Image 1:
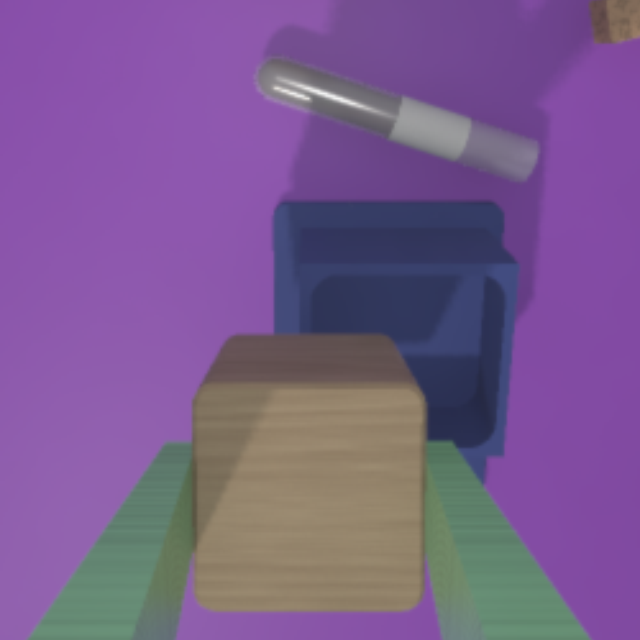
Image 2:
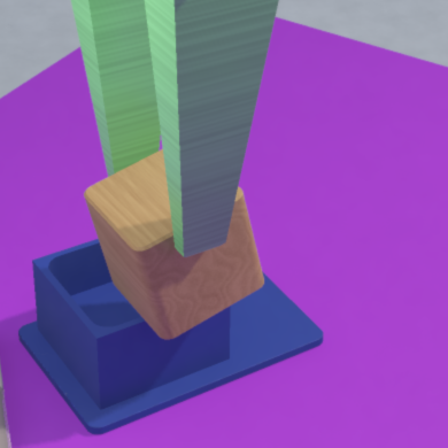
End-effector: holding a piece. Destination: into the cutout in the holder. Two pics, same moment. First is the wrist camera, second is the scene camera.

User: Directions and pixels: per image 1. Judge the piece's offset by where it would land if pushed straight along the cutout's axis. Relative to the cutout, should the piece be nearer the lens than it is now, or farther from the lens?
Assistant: Nearer

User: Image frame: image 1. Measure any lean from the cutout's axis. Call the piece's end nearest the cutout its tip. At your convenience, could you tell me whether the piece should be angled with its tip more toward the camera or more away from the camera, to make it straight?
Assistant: Toward

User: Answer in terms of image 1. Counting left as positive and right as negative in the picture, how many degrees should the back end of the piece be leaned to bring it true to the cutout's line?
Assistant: 2°

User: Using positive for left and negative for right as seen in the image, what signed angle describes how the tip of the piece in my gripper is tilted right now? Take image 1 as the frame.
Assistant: 2°

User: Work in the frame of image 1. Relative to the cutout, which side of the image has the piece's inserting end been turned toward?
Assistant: Left

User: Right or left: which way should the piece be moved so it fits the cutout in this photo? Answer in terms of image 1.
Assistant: right

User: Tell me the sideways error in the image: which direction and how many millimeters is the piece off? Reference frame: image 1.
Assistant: Left, 23.9 mm

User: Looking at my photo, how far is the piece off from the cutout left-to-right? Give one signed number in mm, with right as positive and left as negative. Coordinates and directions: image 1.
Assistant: -23.9 mm
